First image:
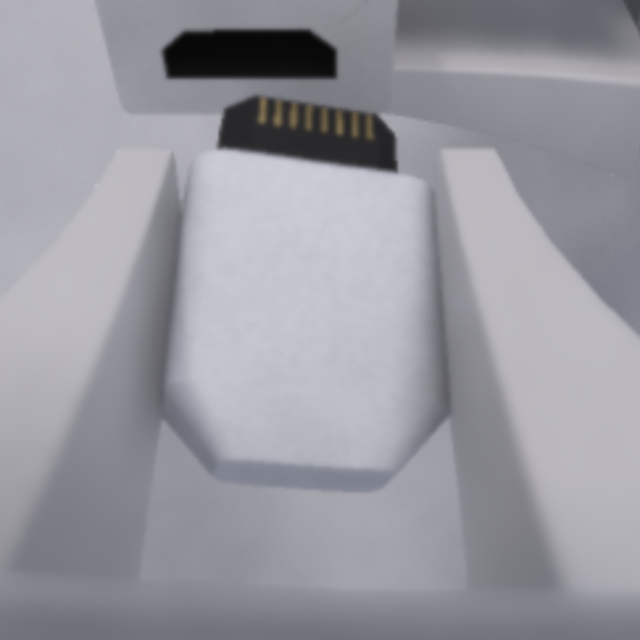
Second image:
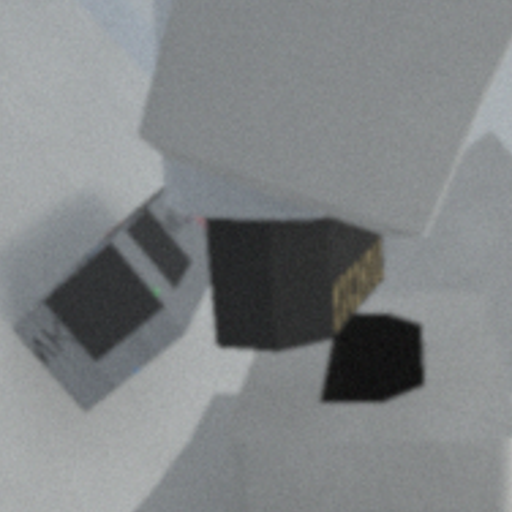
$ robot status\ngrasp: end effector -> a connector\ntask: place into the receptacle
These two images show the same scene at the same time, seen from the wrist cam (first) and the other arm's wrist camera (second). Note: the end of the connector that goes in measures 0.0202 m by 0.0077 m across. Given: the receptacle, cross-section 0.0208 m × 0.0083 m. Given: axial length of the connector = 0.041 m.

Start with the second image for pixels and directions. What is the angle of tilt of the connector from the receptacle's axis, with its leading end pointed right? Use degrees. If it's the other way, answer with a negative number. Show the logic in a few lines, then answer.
Leading end at (314, 306)
10 mm back along its center line: (307, 180)
If it were straight, that would be at (309, 180)
The difference has a component of 2.1 px left
At about 13.24 px/mm, that's 2.1 / 13.24 = 0.2 mm
Its tail end leans asin(0.2 / 10) = 1° that way, so its leading end points right
=> 1
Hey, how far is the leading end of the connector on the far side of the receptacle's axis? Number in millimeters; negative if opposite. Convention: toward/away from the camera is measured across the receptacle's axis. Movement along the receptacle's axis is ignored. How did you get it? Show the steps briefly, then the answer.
The second image: leading end at (314, 306), receptacle at (376, 352)
The first image: leading end at (309, 124), receptacle at (249, 54)
Let g be the gap along the axis, d the offset away from the second image's camera, and s the offset to the right in the second image
s ≈ -5.0 mm
In the second image it looks 3.7 mm out along the axis: 0.93 g + 0.37 d + 0.01 s = 3.7
In the first image it looks 7.7 mm across the axis (right is positive): -0.98 d - 0.2 s = 7.7
Solving: g = 6.8 mm, d = -6.8 mm
=> -6.8
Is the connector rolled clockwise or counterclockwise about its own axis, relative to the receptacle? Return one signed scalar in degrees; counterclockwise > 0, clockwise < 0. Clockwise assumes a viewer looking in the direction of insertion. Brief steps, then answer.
Across its leading end, its midline runs from (268, 303) to (361, 308)
Matched to the receptacle, that would run from (265, 307) to (362, 305)
So it's rolled about 13° clockwise
=> -13
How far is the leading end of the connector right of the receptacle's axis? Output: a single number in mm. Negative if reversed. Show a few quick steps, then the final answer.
Leading end at (314, 306), receptacle at (376, 352)
Gap along the axis ≈ 6.8 mm
Pushed straight in, it lands at (317, 385)
Its miss has a component of 59.7 px left
Scale that way ≈ 11.87 px/mm
Offset = 59.7 / 11.87 = 5.0 mm
=> -5.0
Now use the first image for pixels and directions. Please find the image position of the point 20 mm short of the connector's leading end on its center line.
(306, 275)
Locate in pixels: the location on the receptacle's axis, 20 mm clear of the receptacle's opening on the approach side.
(237, 194)
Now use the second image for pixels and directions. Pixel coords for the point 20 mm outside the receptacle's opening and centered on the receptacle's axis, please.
(372, 124)
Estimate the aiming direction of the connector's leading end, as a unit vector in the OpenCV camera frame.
[0.02, 0.96, 0.28]
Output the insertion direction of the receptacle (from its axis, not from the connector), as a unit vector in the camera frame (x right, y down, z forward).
[0.00, 0.96, 0.29]
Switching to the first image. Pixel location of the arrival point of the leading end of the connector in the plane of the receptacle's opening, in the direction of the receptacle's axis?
(310, 81)
